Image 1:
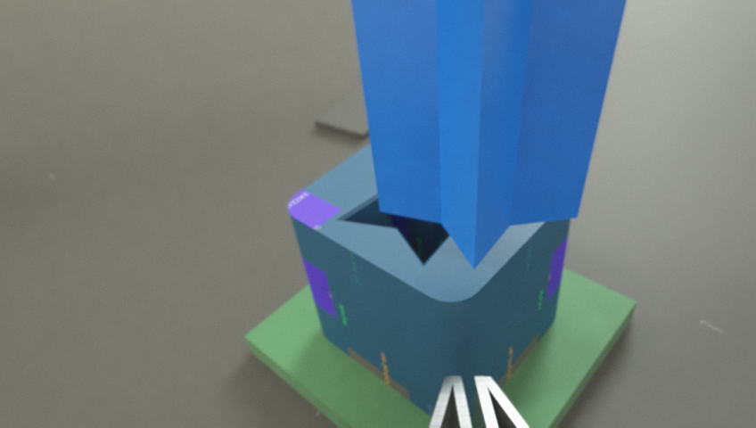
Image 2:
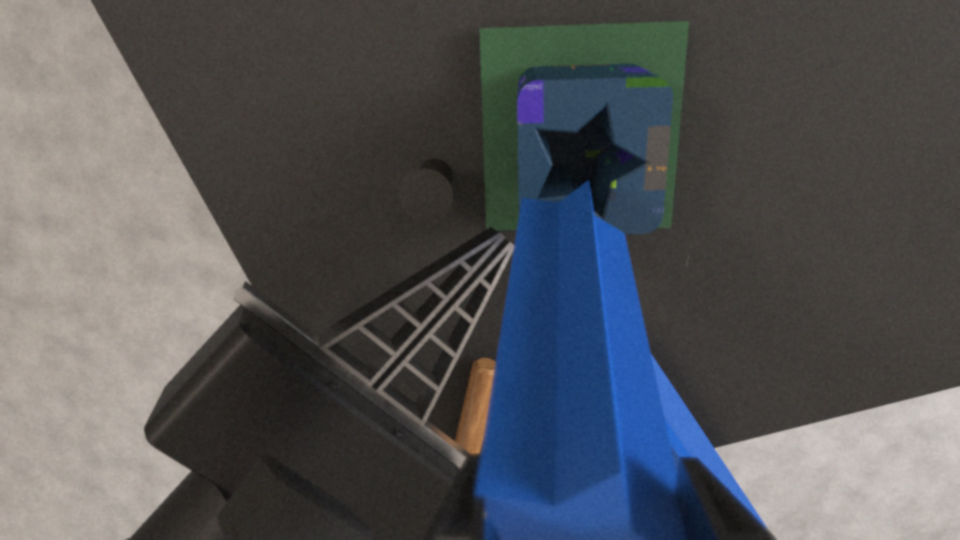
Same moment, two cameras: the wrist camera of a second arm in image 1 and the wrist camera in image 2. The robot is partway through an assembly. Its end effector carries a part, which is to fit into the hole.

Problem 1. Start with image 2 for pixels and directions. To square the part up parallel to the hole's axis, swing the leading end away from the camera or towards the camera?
Away

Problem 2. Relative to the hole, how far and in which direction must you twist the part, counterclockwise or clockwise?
Twist it 2° counterclockwise.

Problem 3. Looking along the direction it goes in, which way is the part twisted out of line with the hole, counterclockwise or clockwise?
It's twisted 2° clockwise out of line.

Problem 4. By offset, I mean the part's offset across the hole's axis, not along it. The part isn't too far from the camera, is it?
Yes, it is.

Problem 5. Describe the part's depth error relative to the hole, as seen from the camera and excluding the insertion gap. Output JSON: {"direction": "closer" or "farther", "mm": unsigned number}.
{"direction": "farther", "mm": 17.4}

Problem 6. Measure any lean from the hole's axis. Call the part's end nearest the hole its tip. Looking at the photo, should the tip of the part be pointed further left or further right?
It should be pointed further left.

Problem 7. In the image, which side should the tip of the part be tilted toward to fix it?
Left
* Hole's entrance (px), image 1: x=427, y=200
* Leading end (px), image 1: x=476, y=192
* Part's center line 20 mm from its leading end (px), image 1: x=479, y=114
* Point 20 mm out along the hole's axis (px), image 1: x=423, y=134
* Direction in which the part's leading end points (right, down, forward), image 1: [0.10, 0.70, 0.71]
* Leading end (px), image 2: x=566, y=230
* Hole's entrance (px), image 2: x=585, y=164
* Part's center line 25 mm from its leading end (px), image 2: x=567, y=260
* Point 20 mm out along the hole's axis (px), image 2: x=591, y=178
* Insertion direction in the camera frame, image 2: [0.06, -0.39, 0.92]
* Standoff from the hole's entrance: 16.7 mm
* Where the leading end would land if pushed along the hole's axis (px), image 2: x=564, y=216
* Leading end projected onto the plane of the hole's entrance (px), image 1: x=475, y=249

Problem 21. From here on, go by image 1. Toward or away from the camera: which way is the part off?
Toward the camera

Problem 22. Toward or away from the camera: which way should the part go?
Away from the camera
